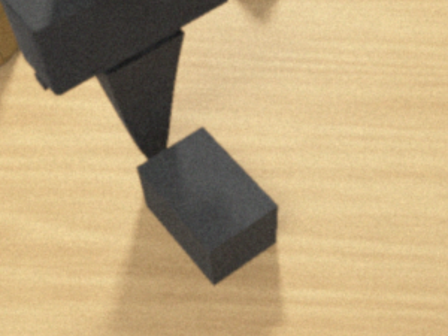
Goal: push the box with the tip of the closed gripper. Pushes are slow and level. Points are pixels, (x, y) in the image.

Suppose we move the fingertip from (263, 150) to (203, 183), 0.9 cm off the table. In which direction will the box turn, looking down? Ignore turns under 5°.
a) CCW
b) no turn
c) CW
a
